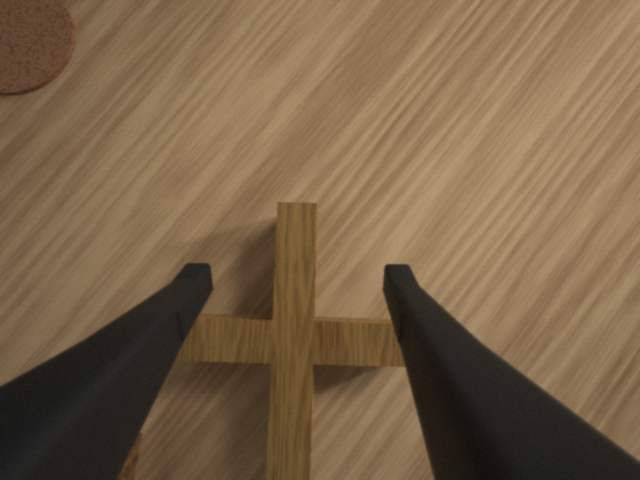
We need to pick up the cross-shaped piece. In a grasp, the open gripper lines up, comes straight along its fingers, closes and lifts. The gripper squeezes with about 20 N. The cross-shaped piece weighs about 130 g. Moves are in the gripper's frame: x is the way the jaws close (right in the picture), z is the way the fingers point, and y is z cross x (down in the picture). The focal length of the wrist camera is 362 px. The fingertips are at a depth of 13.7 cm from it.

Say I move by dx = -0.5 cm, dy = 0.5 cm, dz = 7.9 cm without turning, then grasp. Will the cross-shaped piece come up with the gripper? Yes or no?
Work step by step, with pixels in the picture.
Open fingertips: (243, 220) and (354, 221)
Their height above the table: 3.1 cm
Way in: clear.
The fingers overlap it by 0.6 cm from their tips.
Width at the pads: 2.3 cm
Once gripped, the pads press on it head-on.
Weight: about 130 g
Center of mass: (295, 338)
The pads can hold that.
Answer: Yes

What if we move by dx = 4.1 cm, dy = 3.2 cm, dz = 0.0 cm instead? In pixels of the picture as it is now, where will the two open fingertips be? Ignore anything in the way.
(320, 346) and (479, 347)

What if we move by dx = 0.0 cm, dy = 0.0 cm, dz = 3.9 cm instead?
(235, 238) and (371, 239)
